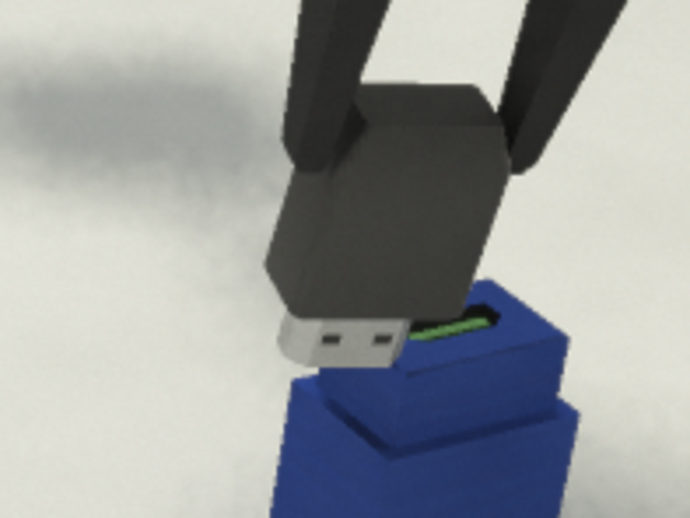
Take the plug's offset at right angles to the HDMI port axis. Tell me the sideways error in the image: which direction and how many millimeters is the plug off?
Left, 11.3 mm

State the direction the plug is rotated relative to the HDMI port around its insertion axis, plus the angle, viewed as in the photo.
clockwise, 15°

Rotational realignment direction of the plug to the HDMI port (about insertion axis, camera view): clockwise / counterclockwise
counterclockwise

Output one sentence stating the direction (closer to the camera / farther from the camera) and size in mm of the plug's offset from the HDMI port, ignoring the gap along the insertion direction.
The plug is 17.0 mm closer to the camera.

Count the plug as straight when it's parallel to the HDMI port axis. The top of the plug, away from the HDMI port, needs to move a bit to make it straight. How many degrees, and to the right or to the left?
7° to the left

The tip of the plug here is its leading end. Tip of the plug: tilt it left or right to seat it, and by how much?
Right by 7°

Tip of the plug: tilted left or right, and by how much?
Left by 7°

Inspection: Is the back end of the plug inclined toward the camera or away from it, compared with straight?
The back end is inclined 5° toward the camera.
